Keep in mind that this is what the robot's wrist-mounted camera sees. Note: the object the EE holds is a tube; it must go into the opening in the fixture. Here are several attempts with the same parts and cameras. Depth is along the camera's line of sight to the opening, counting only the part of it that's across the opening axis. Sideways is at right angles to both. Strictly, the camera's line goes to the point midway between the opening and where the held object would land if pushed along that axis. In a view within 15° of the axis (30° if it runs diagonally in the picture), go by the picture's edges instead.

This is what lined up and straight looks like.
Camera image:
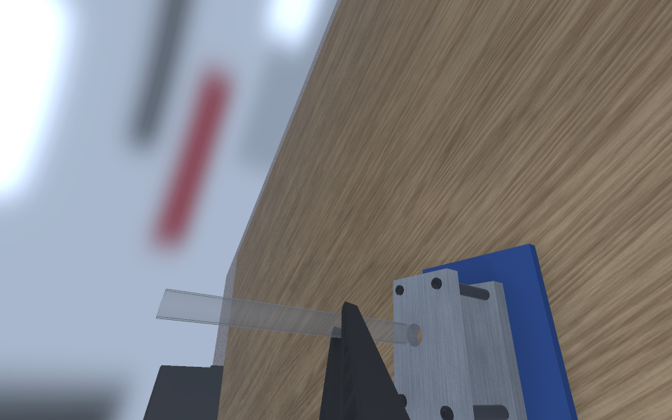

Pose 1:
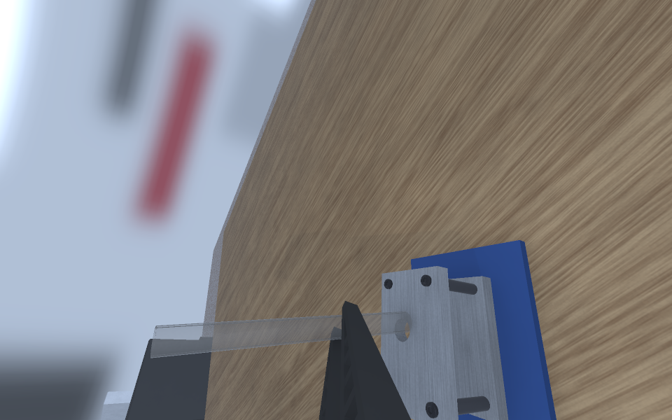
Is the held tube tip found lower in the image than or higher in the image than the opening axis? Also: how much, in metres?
0.003 m higher
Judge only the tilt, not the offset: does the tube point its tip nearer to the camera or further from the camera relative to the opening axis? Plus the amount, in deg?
5° nearer
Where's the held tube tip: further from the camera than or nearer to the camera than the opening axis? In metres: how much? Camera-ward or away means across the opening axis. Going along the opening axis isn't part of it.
0.003 m nearer
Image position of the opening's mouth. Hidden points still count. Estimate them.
[401, 330]
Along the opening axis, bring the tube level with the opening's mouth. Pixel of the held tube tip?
[406, 321]

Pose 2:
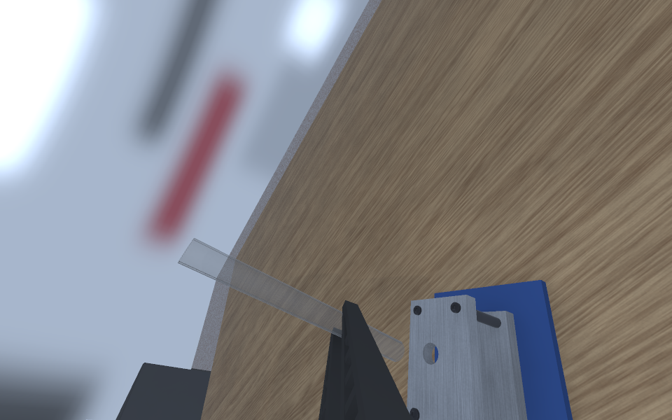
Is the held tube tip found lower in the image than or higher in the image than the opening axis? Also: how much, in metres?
0.002 m lower
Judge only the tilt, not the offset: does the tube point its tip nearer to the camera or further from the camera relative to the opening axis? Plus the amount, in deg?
3° further
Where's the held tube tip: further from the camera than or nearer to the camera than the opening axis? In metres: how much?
0.003 m nearer
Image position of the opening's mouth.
[430, 353]
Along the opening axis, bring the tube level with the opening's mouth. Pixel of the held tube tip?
[435, 360]

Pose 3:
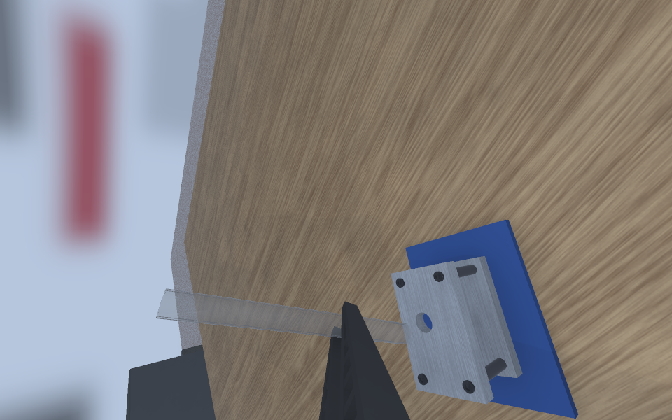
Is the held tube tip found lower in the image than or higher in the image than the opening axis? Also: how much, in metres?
0.001 m lower
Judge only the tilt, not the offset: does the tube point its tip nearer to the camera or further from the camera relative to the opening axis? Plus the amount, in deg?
2° nearer
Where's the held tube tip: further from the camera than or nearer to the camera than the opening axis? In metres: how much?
0.004 m nearer
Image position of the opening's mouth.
[423, 322]
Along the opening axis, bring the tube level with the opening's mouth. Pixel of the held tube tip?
[431, 323]

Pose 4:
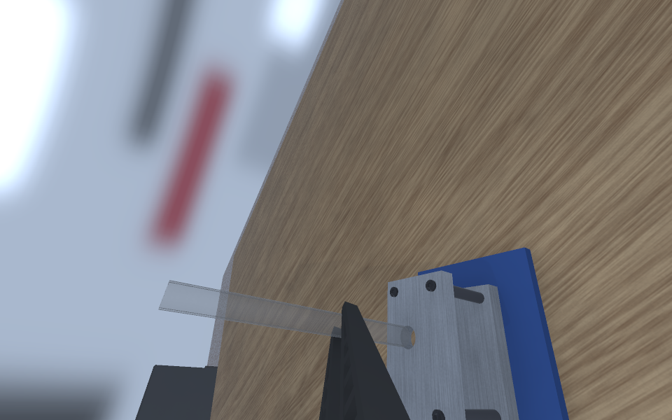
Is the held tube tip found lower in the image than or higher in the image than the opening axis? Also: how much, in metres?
0.000 m
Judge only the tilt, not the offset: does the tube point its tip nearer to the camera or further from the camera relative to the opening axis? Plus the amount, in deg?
1° further
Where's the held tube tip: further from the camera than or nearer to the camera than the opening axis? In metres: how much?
0.000 m
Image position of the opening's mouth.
[407, 337]
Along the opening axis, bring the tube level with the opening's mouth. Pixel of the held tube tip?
[407, 337]

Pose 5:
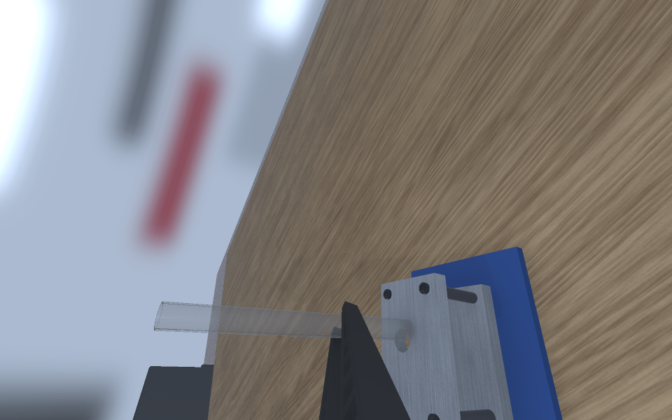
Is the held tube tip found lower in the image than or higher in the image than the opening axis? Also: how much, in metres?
0.004 m higher
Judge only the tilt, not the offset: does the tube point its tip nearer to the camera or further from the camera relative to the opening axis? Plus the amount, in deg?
7° nearer
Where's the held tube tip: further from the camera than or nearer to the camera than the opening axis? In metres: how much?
0.004 m nearer
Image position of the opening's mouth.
[401, 340]
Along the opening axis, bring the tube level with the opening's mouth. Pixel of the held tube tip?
[409, 329]

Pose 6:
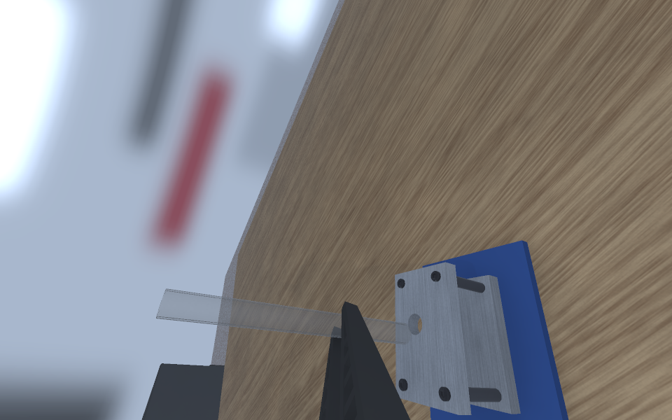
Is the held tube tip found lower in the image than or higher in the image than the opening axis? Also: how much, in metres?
0.004 m lower
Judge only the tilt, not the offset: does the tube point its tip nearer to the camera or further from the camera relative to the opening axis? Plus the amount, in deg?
0°
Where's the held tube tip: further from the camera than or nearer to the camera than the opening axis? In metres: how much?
0.006 m nearer
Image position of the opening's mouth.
[414, 324]
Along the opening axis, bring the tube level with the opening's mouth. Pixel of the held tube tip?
[424, 336]

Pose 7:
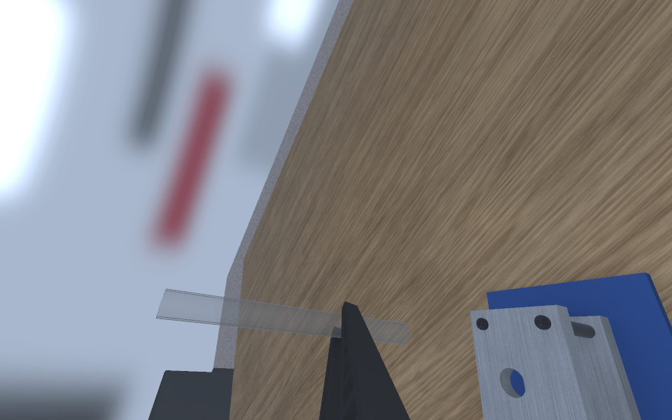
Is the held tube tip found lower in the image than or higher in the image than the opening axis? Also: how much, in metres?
0.014 m higher
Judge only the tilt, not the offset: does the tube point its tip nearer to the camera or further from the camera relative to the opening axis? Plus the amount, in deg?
0°
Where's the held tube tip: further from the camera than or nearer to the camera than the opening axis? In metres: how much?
0.027 m further
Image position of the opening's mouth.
[512, 382]
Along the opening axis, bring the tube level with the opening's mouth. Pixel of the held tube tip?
[447, 339]
